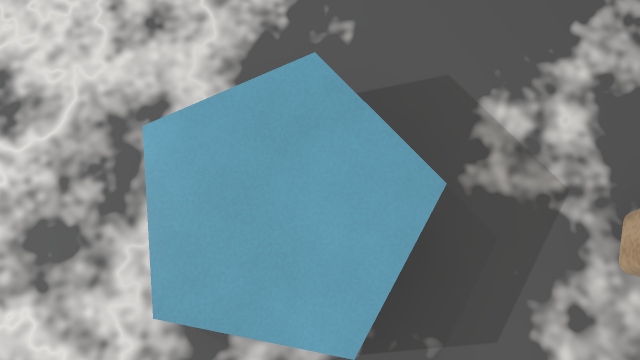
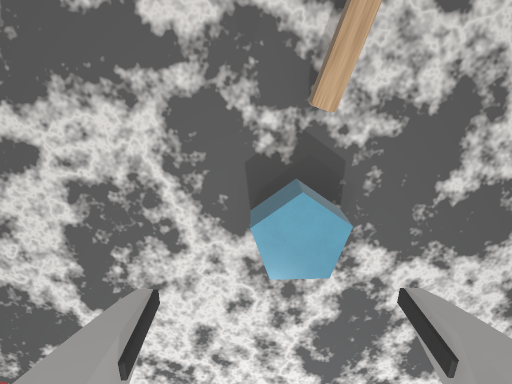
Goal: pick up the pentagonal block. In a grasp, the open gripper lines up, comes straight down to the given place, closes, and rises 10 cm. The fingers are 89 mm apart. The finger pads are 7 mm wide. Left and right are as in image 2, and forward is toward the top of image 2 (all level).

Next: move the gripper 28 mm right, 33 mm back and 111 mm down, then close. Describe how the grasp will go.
The fingers miss it, and close on air.
